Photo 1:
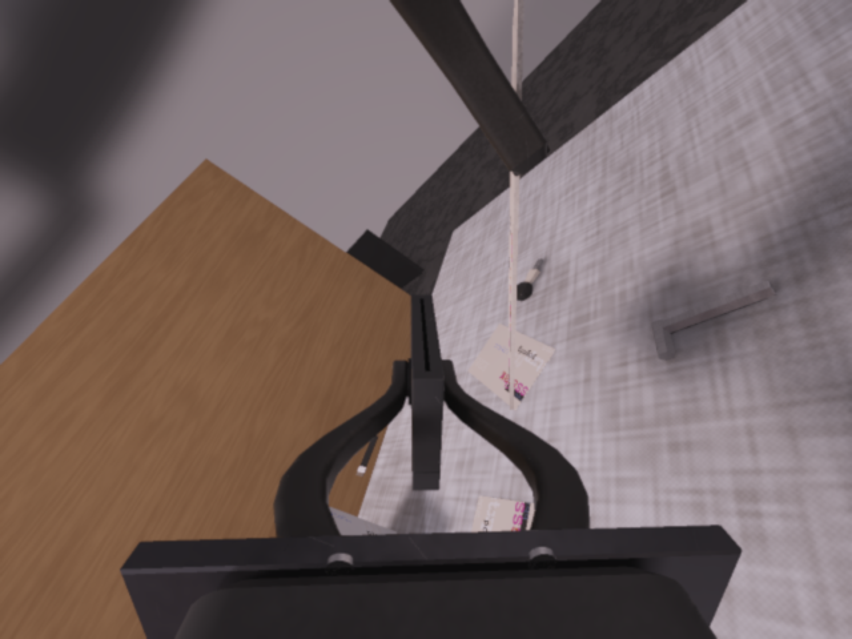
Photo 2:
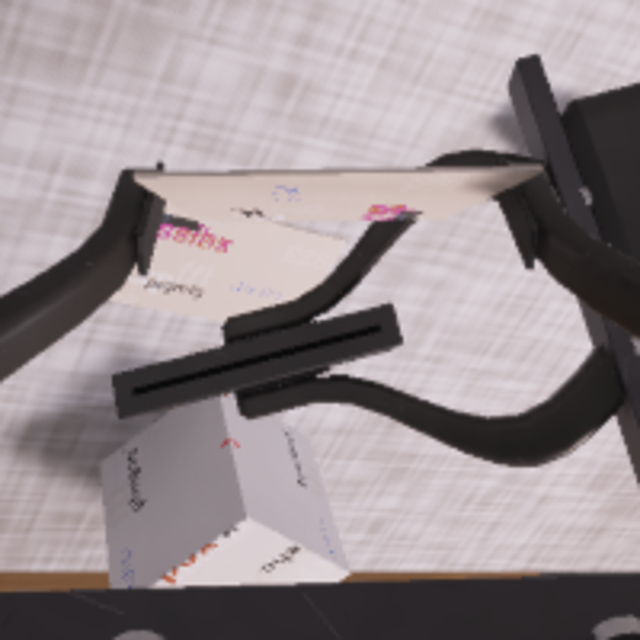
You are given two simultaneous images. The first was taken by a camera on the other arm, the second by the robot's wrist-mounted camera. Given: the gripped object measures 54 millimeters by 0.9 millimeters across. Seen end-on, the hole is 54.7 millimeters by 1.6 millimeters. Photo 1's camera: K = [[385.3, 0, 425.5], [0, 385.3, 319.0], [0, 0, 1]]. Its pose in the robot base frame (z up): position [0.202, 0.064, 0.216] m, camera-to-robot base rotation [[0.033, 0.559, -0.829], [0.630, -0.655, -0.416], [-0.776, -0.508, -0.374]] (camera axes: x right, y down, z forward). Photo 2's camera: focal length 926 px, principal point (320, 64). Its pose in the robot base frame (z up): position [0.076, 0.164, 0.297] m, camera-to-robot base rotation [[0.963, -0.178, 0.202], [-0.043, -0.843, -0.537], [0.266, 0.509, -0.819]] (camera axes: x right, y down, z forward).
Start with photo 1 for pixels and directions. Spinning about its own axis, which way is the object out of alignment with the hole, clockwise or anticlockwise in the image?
It's out clockwise.

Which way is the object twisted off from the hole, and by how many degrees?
Clockwise, 12.8°

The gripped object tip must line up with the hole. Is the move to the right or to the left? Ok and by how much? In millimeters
28.4 mm left

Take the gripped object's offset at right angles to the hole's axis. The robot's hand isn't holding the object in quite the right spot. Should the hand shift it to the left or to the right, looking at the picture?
It should shift it to the left.
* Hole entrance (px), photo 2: (258, 359)
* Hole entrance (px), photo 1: (424, 328)

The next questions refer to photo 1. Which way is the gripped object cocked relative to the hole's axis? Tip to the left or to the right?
Right
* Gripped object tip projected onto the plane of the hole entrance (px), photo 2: (323, 220)
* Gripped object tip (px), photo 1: (510, 352)
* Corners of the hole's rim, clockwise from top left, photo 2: (135, 387), (377, 324), (379, 332), (136, 395)
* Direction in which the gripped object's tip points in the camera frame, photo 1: [0.08, 0.89, 0.44]

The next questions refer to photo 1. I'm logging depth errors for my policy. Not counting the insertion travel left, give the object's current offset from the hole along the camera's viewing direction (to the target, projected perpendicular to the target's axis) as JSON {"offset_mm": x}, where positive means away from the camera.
{"offset_mm": -16.3}

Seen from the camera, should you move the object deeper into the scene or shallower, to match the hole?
Deeper
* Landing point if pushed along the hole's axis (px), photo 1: (509, 358)
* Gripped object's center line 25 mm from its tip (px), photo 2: (326, 209)
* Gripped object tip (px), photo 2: (323, 219)
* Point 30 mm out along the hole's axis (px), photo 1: (425, 244)
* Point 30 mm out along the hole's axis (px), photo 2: (247, 356)
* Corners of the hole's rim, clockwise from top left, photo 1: (420, 298), (423, 298), (430, 370), (425, 370)
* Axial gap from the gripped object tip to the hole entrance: 2.3 mm
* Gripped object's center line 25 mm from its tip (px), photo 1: (511, 274)

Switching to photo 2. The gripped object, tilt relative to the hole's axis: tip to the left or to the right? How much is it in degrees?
1.5° left
